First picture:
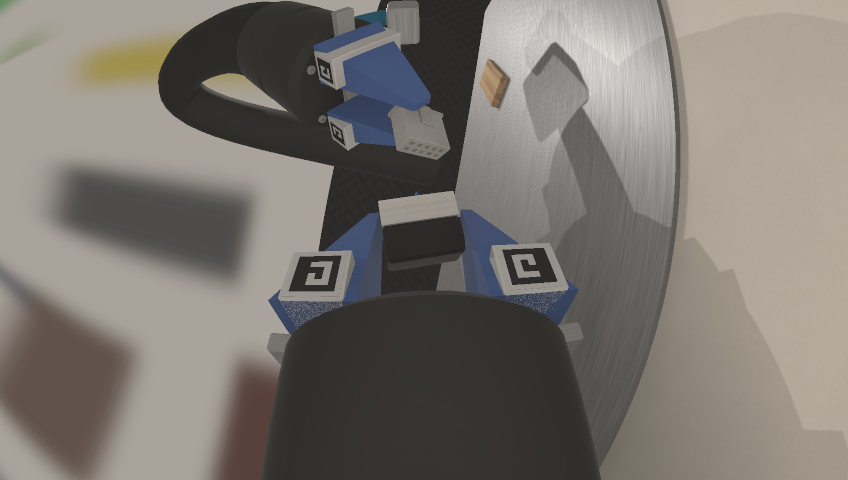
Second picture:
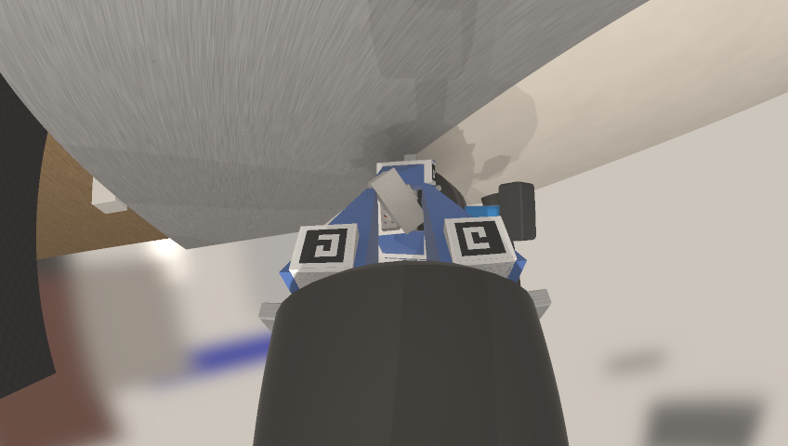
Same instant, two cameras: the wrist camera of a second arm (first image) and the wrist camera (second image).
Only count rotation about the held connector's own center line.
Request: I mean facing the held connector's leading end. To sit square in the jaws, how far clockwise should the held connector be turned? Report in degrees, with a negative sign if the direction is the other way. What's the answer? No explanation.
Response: -31.8
